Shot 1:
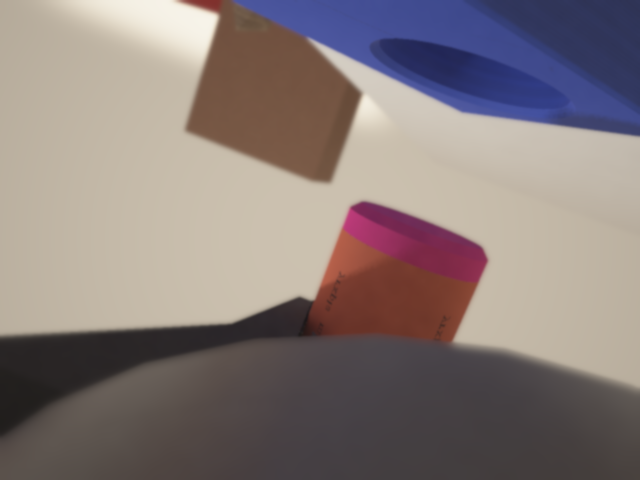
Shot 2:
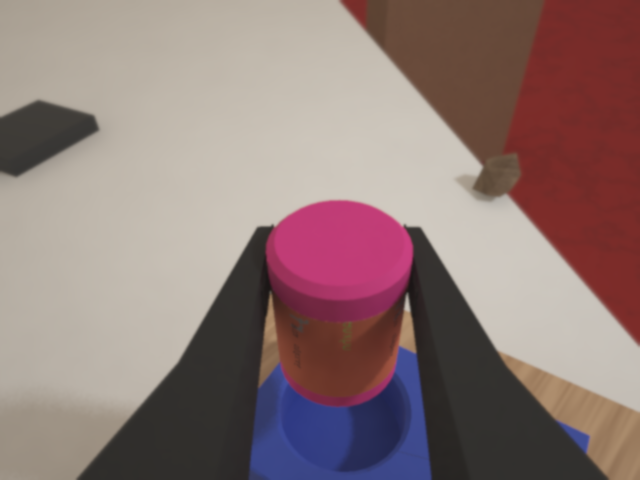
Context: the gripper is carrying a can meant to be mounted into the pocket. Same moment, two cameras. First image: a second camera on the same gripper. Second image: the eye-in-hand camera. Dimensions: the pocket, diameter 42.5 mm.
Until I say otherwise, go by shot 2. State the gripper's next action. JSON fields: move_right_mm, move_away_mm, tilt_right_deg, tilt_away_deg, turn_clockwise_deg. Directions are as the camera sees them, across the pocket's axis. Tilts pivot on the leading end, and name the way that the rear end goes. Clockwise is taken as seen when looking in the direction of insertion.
{"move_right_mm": 1.9, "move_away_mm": 3.5, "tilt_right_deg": 0, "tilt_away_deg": 0, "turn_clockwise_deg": 0}
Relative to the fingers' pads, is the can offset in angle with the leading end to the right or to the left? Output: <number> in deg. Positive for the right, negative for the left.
0
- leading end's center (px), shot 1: x=421, y=223
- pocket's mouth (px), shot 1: x=466, y=82
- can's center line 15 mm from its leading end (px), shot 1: x=396, y=283
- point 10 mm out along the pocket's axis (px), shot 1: x=448, y=125
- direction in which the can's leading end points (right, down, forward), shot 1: [0.34, -0.92, -0.19]
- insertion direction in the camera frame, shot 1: [0.34, -0.92, -0.19]
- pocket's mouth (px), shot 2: x=342, y=404
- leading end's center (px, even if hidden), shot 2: x=337, y=357
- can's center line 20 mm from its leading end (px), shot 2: x=338, y=311
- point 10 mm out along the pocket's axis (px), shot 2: x=343, y=388
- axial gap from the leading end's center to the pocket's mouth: 32.4 mm
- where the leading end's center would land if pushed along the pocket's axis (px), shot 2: x=336, y=414
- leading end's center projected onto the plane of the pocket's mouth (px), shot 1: x=478, y=82
